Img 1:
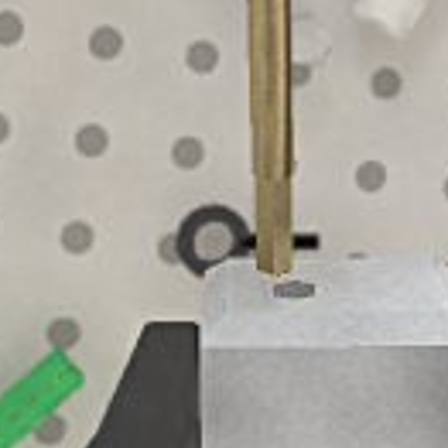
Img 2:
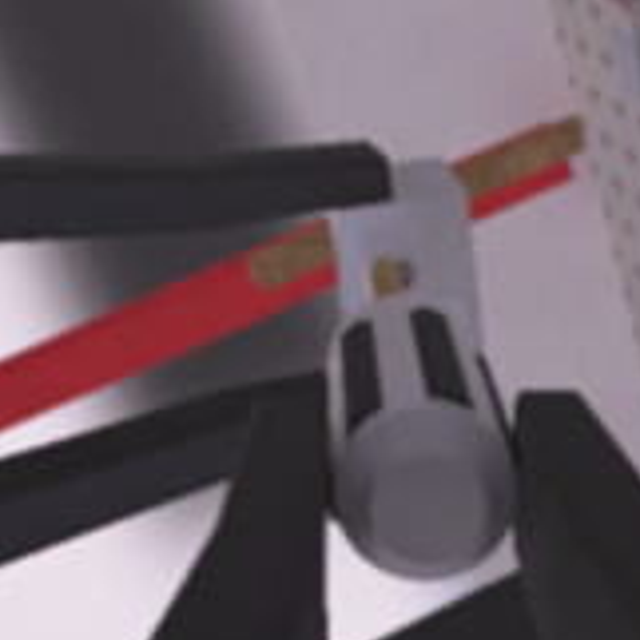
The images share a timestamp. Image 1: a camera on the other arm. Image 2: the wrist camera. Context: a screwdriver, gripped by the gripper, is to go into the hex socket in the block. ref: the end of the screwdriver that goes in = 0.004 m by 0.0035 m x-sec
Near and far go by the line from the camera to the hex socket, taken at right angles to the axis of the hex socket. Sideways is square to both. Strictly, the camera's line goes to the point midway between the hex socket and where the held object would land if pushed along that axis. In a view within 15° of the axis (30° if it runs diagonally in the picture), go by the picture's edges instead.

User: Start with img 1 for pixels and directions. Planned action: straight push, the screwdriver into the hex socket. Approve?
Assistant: Not yet. Tilt the screwdriver's back end 2.7 degrees away from the camera, pivoting on its tip. Roll it 2.7 degrees counterclockwise, as seen from its back end. Move the screwdriver 2 mm right and 2 mm away from the camera. Then push it straight in.
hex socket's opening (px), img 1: (294, 289)
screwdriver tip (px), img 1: (275, 267)
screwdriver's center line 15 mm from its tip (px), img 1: (271, 123)
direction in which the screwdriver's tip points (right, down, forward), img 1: [0.03, 0.94, 0.33]
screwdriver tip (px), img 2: (383, 269)
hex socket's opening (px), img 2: (400, 275)
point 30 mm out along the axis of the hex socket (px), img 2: (428, 343)
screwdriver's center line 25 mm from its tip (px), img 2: (394, 323)
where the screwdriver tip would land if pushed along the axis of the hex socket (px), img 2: (381, 263)
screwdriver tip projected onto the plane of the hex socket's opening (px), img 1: (275, 300)
